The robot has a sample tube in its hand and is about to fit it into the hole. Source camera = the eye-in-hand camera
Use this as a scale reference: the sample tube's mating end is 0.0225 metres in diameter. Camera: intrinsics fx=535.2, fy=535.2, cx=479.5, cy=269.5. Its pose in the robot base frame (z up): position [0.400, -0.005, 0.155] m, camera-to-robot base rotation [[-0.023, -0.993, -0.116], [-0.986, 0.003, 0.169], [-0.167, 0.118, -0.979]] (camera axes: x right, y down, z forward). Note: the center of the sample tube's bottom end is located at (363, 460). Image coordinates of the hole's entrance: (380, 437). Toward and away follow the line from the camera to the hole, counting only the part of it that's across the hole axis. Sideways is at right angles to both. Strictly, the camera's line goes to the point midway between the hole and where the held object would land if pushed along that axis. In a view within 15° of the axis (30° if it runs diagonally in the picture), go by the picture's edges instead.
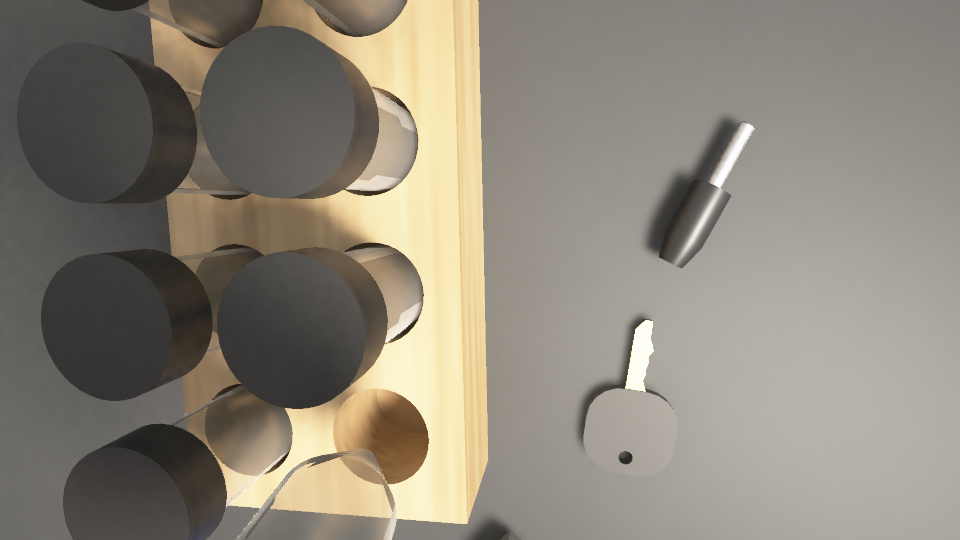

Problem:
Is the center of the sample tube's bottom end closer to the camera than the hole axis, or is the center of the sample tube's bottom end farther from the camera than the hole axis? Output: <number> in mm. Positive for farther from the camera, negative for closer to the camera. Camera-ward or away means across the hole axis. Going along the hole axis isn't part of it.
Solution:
-2.3

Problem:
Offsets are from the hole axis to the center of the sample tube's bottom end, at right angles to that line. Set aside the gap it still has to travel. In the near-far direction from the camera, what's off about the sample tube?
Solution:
It's too near the camera.

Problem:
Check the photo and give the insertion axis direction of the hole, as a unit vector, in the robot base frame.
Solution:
[0.00, 0.00, -1.00]

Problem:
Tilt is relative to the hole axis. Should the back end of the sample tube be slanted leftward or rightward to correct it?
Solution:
It should be slanted leftward.

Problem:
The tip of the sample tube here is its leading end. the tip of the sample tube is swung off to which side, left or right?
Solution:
left

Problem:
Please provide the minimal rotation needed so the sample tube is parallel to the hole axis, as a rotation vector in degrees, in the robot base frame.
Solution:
[-8, 0, 0]

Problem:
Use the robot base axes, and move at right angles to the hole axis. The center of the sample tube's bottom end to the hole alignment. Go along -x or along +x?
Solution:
-x

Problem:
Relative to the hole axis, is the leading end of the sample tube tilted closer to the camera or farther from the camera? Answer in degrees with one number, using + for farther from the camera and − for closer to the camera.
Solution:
+5

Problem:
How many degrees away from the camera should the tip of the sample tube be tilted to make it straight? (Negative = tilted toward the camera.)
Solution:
-5°
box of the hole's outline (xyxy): [332, 388, 428, 484]
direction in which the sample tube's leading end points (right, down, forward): [0.03, -0.12, 0.99]
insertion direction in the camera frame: [0.17, -0.12, 0.98]
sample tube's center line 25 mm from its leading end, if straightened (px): (307, 528)
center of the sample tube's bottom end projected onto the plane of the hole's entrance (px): (386, 431)
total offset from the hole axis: 2.3 mm
